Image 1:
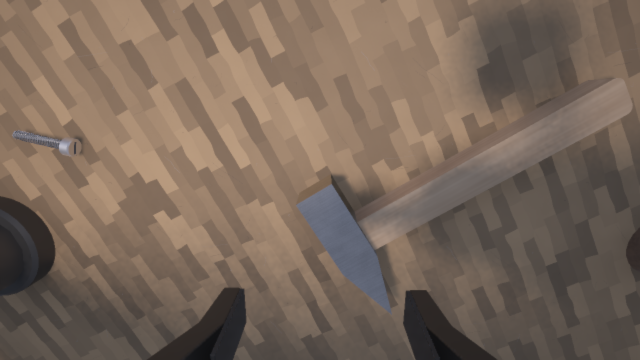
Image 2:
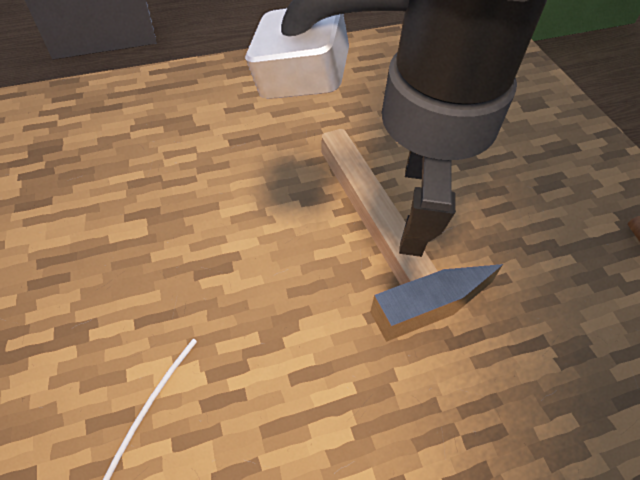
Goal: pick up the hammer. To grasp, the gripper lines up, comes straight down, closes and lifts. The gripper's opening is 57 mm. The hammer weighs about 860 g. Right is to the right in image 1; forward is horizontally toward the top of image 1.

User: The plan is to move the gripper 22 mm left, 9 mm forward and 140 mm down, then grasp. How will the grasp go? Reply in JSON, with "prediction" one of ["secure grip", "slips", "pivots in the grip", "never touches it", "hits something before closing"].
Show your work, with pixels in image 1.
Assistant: Open fingertips: (262, 180) and (333, 181)
Their height above the table: 16 mm
Way in: a finger hits the hammer at (333, 195).
Answer: {"prediction": "hits something before closing"}

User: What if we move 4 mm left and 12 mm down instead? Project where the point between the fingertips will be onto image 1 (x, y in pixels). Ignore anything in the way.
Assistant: (314, 286)

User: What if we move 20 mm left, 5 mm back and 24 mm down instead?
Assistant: (280, 280)

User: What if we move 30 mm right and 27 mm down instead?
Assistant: (393, 266)

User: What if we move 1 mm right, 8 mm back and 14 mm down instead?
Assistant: (328, 300)

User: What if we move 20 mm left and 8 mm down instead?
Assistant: (272, 291)

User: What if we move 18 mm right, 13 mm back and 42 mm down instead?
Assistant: (360, 273)

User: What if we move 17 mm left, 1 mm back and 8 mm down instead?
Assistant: (280, 295)

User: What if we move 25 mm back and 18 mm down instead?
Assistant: (324, 327)
